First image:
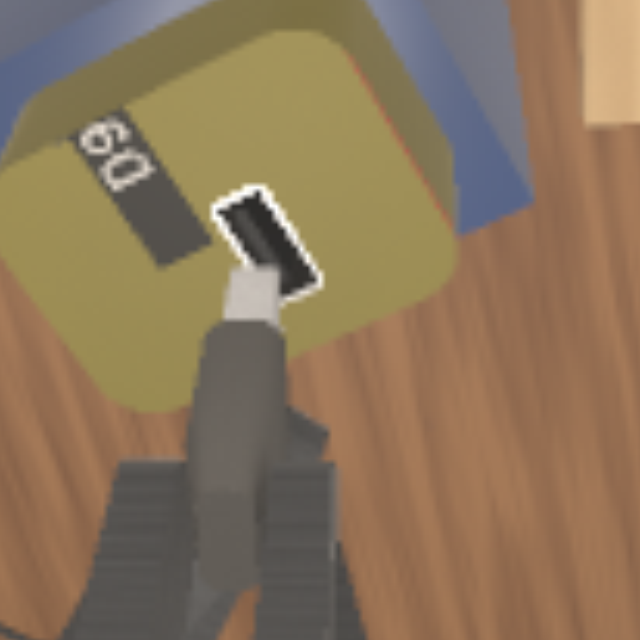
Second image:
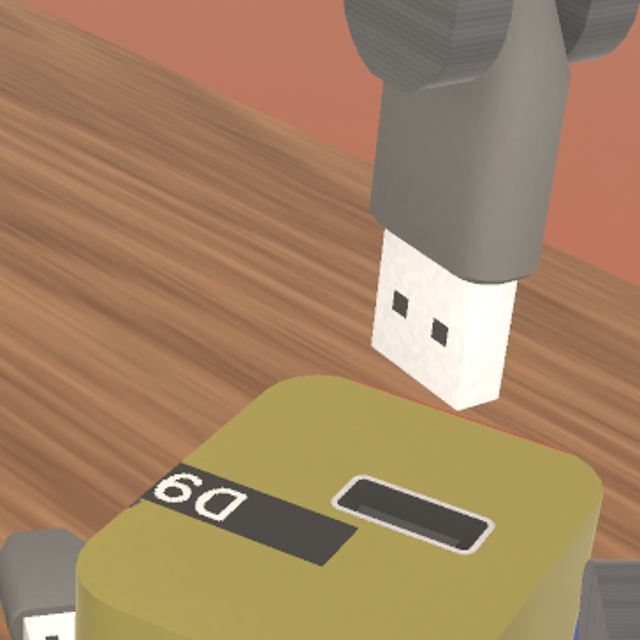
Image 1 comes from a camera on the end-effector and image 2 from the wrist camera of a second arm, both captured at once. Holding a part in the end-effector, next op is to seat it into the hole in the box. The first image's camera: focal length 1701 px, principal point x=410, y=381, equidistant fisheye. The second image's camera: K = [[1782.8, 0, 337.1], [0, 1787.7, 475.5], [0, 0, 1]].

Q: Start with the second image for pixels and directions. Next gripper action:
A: Turn the part 27.8° counterclockwise, as seen from its back end. Then guide it straight in.

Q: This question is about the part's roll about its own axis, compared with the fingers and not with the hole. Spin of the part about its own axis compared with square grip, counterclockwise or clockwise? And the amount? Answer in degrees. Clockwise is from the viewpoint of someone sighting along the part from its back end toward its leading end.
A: 0.0°
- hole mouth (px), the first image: x=268, y=246
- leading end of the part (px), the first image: x=257, y=320
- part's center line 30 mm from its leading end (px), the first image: x=231, y=513
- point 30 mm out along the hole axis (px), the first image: x=244, y=412
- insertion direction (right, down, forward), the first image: [0.00, -0.56, 0.83]
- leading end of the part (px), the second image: x=433, y=373
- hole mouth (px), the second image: x=412, y=514
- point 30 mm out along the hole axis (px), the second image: x=456, y=197
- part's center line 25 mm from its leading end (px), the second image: x=473, y=85
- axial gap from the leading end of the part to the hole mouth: 14.2 mm
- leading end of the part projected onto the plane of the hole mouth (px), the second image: x=413, y=514
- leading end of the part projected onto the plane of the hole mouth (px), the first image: x=268, y=247
